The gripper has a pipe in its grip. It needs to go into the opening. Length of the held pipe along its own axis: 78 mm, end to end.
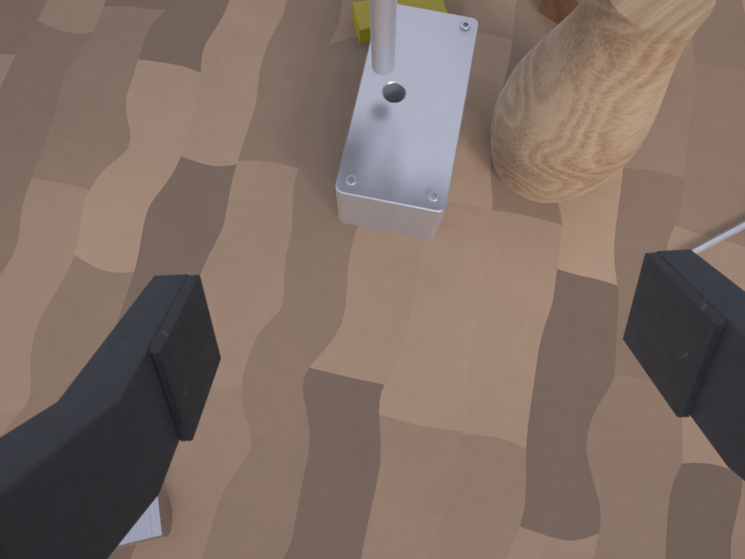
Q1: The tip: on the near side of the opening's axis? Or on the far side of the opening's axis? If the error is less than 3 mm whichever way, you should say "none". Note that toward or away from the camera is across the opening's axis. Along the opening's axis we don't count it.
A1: none

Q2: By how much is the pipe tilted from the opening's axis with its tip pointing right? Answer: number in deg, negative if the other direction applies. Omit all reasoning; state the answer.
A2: 2

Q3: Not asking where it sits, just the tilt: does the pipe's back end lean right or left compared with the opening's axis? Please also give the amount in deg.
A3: 2 degrees left
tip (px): [383, 65]
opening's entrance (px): [394, 92]
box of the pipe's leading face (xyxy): [371, 55, 394, 75]
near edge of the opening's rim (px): [393, 101]
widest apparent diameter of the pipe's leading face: 23 px
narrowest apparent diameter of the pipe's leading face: 20 px
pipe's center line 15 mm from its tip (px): [383, 35]
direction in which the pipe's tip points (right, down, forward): [0.02, 0.26, 0.97]
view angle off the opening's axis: 35 degrees
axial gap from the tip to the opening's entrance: 14.7 mm
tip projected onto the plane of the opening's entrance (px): [381, 89]
